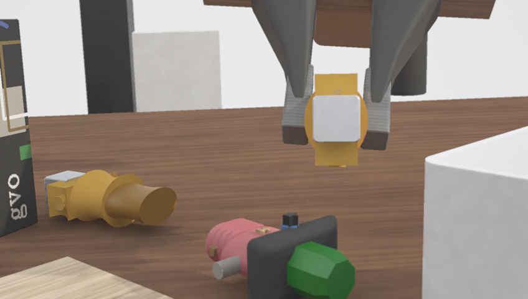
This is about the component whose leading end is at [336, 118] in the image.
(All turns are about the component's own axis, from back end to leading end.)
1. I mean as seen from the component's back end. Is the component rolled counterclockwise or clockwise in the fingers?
clockwise

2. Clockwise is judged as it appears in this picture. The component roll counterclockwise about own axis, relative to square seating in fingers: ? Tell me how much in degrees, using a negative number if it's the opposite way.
4

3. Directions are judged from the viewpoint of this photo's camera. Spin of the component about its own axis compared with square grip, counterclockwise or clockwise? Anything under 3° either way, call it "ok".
counterclockwise
